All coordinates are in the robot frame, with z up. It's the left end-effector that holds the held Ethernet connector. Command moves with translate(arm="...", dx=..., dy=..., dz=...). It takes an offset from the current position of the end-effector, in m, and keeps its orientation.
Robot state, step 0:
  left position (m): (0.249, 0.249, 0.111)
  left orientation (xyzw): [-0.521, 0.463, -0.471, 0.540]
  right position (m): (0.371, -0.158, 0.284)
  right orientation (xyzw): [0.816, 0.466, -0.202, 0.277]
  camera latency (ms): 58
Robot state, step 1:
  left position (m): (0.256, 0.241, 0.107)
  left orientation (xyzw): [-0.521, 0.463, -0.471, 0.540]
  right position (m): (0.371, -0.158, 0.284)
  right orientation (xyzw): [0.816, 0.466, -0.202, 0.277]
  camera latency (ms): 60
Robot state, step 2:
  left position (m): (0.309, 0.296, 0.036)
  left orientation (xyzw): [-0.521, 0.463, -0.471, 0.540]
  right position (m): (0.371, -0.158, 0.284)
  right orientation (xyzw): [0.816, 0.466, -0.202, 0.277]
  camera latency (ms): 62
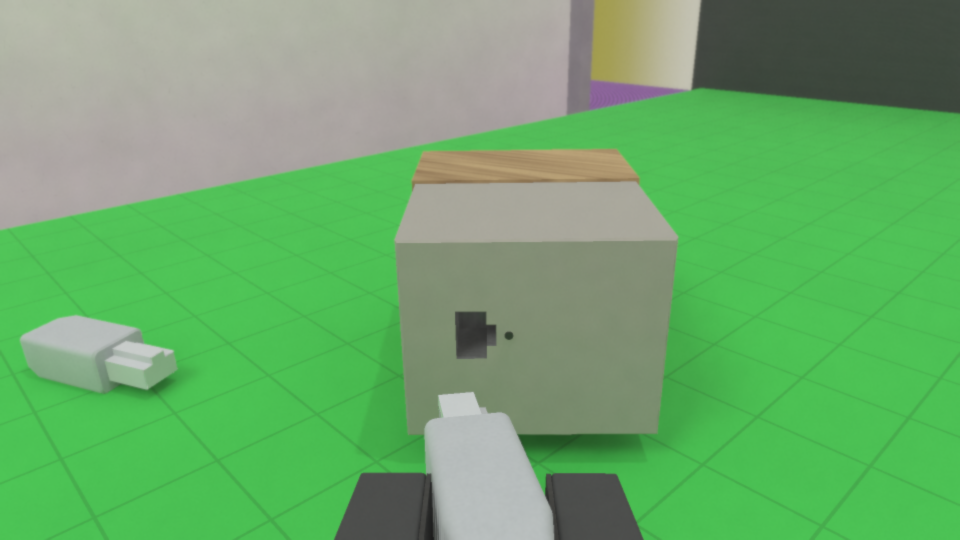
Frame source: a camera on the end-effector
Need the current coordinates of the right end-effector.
(0.371, -0.158, 0.284)

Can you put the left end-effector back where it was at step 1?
translate(arm="left", dx=-0.053, dy=-0.055, dz=0.071)
